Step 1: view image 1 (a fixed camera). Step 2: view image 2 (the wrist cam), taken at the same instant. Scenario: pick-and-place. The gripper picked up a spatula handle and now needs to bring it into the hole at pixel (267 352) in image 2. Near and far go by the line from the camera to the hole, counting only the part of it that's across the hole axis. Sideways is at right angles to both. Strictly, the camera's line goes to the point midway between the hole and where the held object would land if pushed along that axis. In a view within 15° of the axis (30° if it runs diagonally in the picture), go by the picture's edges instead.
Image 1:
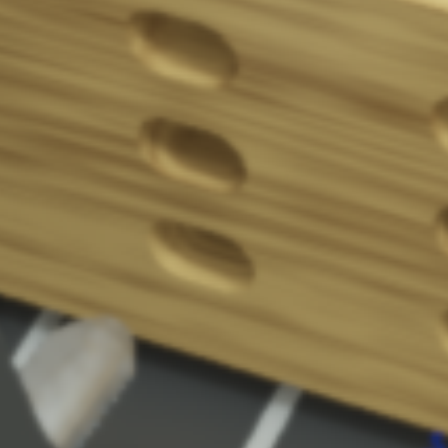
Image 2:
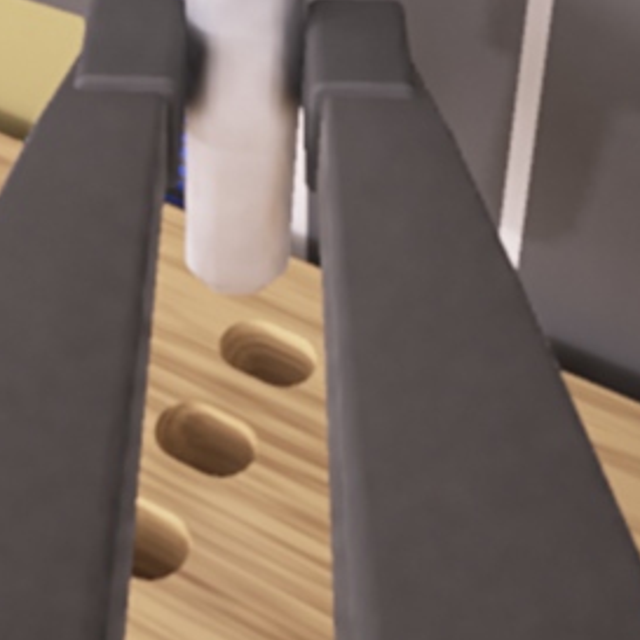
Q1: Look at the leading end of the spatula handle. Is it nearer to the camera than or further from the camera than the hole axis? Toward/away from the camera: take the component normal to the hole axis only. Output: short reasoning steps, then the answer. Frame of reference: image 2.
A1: Image 2: leading end at (236,279), hole at (267,352)
Image 1: leading end at (105,334), hole at (200,255)
Let g be the gap along the axis, d the offset away from image 2's camera, and s the offset to the right in image 2
s ≈ -4.3 mm
In image 2 it looks 8.5 mm out along the axis: 0.65 g + 0.76 d + 0.01 s = 8.5
In image 1 it looks -4.1 mm across the axis (right is positive): 0.81 d - 0.59 s = -4.1
Solving: g = 22.7 mm, d = -8.2 mm
Answer: nearer

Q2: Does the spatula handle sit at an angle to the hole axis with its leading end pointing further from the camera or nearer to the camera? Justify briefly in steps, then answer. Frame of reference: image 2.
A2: If it were straight, the spatula handle would be seen about 43° from end-on
It's seen about 41° from end-on
Its rear end leans 43 - 41 = 2° nearer to the camera, so its leading end points further from the camera
Answer: further

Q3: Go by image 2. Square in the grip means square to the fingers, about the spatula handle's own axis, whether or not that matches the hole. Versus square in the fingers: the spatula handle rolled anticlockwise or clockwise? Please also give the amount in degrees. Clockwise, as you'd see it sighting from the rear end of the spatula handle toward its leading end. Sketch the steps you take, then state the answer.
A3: Across its leading end, its midline runs from (206,278) to (267,280)
Square in the fingers, that would run from (206,278) to (267,280)
So it's rolled about 0°
Answer: 0 degrees

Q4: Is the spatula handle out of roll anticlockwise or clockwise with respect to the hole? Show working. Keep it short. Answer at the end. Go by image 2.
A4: Across its leading end, its midline runs from (206,278) to (267,280)
Matched to the hole, that would run from (210,266) to (263,291)
So it's rolled about 29° anticlockwise
Answer: anticlockwise
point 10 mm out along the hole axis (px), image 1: (162,313)
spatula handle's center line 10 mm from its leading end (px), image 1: (61,392)
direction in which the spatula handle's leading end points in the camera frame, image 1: [0.47, -0.61, 0.64]
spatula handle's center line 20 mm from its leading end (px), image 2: (241,160)
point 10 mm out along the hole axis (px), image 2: (269,302)
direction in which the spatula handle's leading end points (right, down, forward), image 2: [-0.01, 0.76, 0.65]
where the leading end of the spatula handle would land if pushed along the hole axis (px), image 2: (234,399)
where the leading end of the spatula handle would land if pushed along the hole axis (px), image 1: (195,199)
